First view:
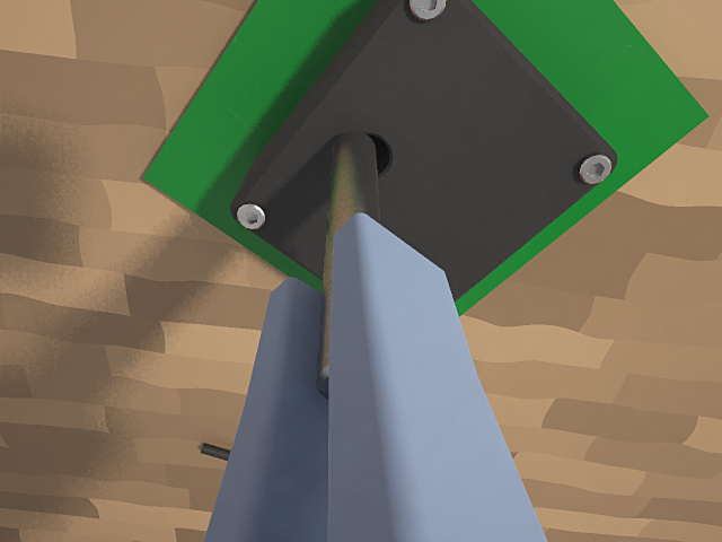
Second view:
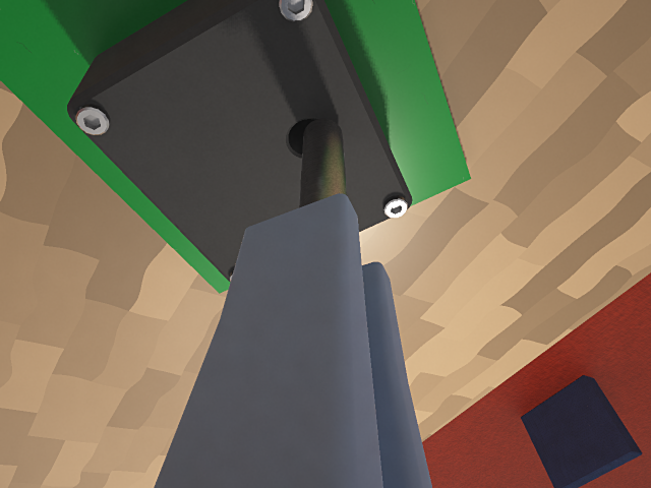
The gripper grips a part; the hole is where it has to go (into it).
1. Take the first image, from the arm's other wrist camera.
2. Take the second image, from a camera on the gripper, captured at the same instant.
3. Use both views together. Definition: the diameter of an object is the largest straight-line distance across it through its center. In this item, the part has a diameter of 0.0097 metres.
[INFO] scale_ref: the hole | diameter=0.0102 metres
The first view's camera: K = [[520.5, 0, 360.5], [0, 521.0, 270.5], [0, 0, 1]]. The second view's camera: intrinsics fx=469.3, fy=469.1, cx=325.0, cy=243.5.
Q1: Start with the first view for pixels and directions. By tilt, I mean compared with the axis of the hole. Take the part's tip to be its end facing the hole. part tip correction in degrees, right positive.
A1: 3
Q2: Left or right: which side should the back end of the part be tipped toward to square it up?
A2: Left
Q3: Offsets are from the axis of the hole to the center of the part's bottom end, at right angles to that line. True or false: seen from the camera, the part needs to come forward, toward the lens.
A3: False
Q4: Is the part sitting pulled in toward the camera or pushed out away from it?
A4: Pulled in toward the camera, 2.2 mm.
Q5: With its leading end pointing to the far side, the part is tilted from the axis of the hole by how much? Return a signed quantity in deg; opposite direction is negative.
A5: -7
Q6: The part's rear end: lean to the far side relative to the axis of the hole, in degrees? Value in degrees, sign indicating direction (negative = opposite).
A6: 7
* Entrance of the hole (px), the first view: [367, 157]
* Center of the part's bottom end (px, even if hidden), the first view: [354, 149]
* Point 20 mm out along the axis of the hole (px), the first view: [365, 195]
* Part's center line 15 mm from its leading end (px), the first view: [353, 185]
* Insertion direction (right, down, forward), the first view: [0.04, -0.56, 0.83]
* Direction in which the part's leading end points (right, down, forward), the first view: [-0.01, -0.66, 0.75]
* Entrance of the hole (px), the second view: [308, 139]
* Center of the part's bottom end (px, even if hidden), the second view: [323, 135]
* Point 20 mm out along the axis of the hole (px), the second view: [319, 184]
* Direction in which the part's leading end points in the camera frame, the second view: [-0.01, -0.66, 0.75]
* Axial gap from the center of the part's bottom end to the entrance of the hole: 1.7 mm
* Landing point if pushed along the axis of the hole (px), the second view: [322, 131]
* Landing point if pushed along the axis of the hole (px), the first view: [354, 146]
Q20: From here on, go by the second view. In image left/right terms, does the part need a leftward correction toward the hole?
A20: Yes
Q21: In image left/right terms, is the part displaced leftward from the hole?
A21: No
